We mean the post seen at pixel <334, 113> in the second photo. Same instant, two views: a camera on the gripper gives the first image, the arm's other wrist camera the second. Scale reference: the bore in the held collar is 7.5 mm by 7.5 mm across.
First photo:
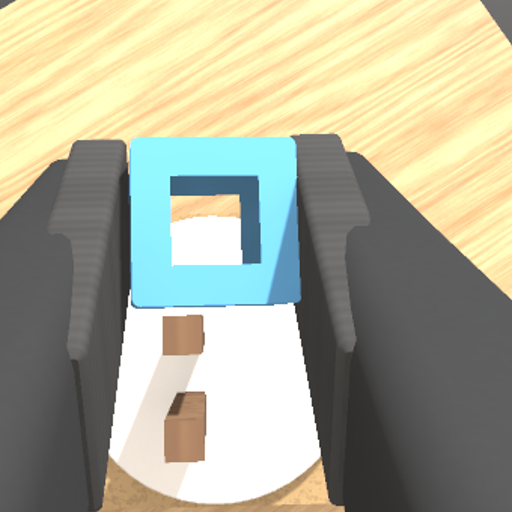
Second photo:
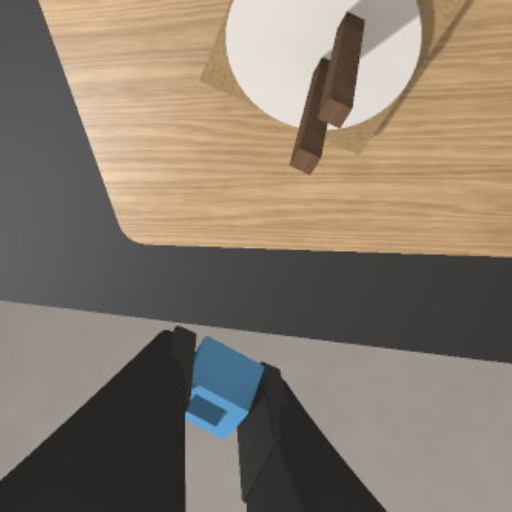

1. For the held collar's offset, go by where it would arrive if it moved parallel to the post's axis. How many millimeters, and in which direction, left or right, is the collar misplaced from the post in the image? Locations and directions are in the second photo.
12 mm, left
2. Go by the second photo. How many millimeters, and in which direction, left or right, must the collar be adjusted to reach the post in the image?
12 mm, right
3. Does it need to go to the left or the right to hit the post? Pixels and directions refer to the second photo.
right
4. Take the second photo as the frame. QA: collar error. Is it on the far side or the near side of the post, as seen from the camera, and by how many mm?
Far side, 27 mm
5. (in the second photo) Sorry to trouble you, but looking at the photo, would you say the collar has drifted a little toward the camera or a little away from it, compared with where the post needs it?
away
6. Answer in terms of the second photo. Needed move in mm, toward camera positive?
27 mm
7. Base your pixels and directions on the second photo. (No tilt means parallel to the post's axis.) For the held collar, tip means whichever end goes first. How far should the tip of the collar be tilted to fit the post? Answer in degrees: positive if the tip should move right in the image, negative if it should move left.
-6°
